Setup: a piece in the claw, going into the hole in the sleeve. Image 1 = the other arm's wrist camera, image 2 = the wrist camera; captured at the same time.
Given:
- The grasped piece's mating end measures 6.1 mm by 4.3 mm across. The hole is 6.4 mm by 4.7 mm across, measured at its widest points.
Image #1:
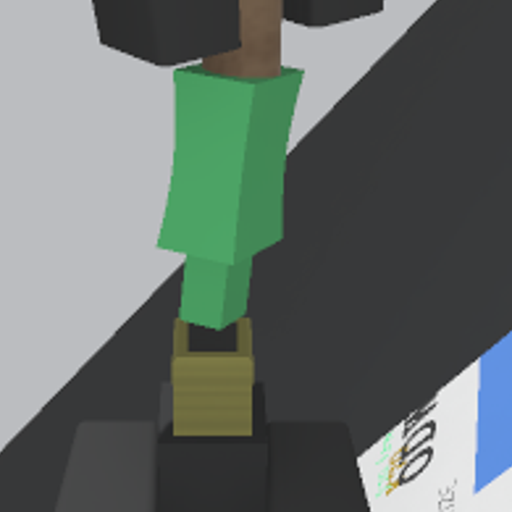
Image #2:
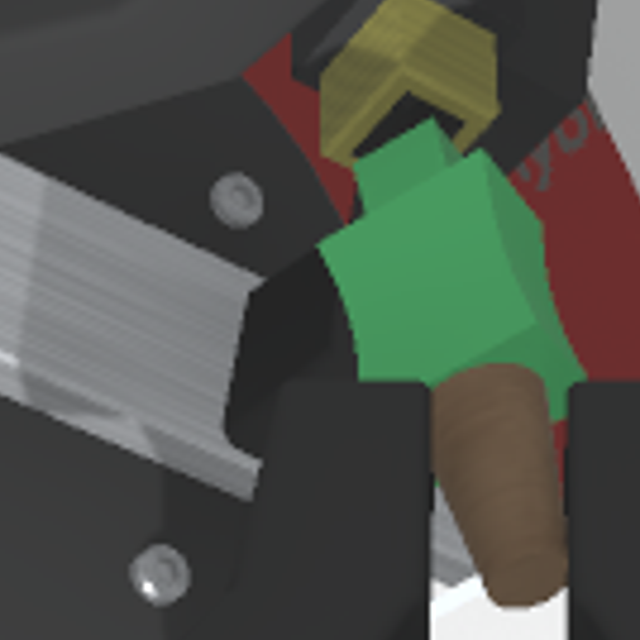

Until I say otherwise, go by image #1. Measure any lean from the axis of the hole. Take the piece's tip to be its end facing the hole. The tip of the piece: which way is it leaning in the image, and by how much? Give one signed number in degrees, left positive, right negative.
6°

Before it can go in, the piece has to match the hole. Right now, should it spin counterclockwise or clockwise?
counterclockwise

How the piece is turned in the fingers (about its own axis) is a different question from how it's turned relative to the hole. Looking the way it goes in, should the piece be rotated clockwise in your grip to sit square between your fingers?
Yes

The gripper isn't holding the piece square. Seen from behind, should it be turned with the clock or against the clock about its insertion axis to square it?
It should be turned with the clock.

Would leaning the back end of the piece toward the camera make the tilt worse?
No

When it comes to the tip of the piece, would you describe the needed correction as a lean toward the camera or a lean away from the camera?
Away
